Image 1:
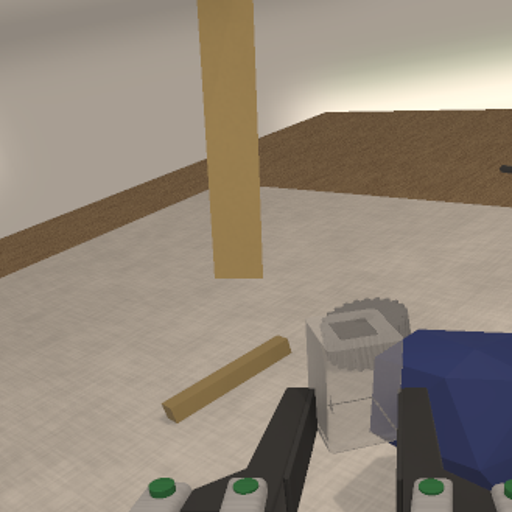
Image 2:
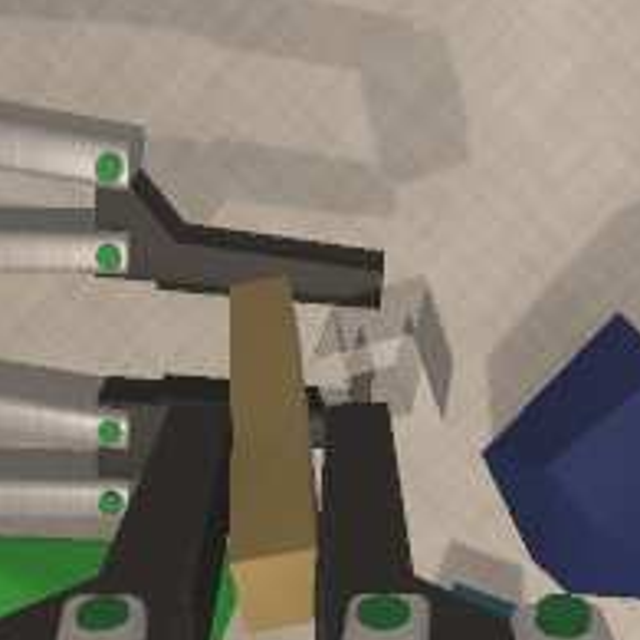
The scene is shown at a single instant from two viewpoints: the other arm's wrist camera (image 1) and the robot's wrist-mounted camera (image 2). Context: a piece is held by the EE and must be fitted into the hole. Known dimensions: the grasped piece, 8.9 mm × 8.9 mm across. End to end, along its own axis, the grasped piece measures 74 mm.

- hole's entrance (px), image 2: (377, 396)
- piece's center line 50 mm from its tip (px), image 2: (274, 475)
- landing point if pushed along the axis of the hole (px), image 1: (248, 359)
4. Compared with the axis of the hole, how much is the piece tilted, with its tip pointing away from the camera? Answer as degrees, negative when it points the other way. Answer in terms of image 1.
-11.9
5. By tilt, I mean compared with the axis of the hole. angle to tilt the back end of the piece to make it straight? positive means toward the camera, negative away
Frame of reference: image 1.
+11.9°
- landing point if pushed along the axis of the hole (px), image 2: (286, 265)
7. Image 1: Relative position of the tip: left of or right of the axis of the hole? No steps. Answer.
left
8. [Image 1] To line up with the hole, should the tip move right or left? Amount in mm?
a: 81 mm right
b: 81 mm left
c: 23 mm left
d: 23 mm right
d
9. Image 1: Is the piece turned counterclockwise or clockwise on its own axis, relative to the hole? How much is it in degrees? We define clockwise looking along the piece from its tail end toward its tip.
clockwise, 10.0 degrees
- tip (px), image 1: (238, 274)
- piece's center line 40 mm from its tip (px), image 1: (227, 37)
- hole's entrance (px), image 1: (353, 328)
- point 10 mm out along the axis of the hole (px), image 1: (353, 288)
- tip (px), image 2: (264, 308)
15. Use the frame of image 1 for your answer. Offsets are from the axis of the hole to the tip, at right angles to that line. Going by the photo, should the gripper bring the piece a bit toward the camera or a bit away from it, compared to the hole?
A bit away from the camera, 13 mm.
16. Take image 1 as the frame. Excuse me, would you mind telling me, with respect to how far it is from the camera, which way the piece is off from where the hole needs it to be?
Too near the camera
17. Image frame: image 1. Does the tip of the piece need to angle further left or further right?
Further right
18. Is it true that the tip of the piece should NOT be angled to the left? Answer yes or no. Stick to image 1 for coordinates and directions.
yes
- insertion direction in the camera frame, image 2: [0.12, -0.50, 0.86]
